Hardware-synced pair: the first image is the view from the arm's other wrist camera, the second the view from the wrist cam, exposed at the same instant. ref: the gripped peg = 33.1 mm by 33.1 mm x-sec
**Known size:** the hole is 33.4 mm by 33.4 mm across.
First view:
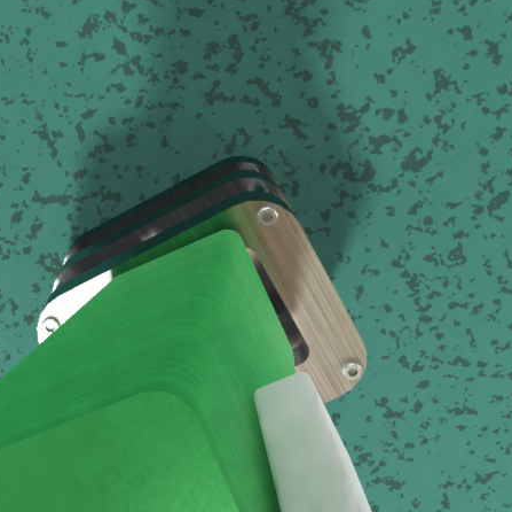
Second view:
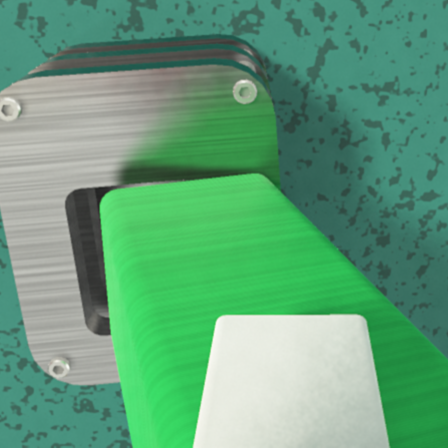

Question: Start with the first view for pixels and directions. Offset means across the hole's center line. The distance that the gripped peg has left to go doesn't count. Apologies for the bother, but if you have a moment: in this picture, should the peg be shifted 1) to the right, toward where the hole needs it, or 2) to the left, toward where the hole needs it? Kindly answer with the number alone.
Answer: 1
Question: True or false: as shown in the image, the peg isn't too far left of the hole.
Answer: False
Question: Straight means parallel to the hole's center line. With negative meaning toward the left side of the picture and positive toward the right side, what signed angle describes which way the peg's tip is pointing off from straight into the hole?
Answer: +7°
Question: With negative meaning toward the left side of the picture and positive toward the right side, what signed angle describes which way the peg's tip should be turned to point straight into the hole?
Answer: -7°
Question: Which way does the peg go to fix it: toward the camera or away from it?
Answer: Away from the camera, 6 mm.
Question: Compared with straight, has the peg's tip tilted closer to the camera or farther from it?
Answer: Farther from the camera.
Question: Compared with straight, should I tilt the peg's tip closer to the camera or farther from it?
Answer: Closer to the camera.
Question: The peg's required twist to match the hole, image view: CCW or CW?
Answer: CCW
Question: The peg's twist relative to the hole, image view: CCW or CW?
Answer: CW
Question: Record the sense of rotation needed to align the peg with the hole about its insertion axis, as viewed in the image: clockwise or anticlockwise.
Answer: anticlockwise
